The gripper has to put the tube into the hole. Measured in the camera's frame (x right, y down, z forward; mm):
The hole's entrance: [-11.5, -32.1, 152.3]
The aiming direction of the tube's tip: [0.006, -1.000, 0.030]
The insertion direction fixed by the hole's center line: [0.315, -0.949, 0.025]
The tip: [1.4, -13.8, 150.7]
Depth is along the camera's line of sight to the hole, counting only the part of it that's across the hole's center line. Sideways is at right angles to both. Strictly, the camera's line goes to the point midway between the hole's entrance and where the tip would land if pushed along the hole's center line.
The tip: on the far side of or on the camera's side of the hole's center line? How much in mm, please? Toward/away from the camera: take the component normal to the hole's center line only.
2.7 mm to the camera's side
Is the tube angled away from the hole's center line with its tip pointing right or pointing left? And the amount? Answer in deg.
18° left
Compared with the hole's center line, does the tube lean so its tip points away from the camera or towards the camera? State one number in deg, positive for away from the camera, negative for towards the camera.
2
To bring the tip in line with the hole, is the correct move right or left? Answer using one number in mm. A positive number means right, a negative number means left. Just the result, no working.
-17.9
